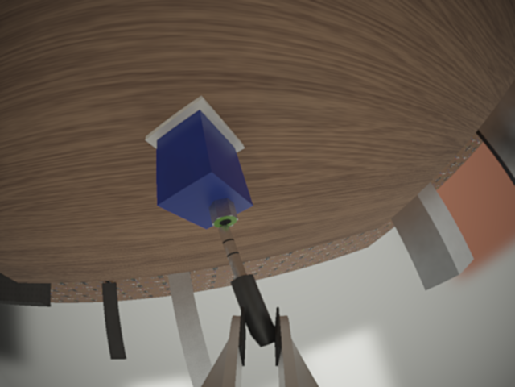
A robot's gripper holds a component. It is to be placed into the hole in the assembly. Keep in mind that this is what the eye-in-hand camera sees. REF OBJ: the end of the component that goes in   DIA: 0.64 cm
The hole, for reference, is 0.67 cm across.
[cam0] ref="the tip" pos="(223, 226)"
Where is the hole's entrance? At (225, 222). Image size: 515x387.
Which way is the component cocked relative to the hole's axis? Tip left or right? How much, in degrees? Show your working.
Tip at (223, 226)
50 mm back along its center line: (256, 317)
If it were straight, that would be at (247, 319)
The difference has a component of 9.3 px right
At about 2.16 px/mm, that's 9.3 / 2.16 = 4.3 mm
Its tail end leans asin(4.3 / 50) = 5° that way, so its tip points left
Final answer: 5° left
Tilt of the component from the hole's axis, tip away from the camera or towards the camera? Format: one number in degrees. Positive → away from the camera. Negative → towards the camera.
0
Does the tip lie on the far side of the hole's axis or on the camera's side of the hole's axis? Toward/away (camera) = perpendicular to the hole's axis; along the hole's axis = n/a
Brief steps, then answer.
Tip at (223, 226), hole at (225, 222)
Gap along the axis ≈ 0.3 mm
Pushed straight in, it lands at (222, 226)
Its miss has a component of 3.5 px away from the camera
Scale that way ≈ 0.85 px/mm
Offset = 3.5 / 0.85 = 4.1 mm
Final answer: Far side
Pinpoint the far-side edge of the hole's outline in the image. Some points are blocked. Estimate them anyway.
(225, 224)
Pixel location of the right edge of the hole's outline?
(231, 220)
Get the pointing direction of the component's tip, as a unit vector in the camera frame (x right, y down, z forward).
[-0.37, -0.78, 0.51]
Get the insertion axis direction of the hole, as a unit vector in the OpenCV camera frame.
[-0.28, -0.80, 0.53]
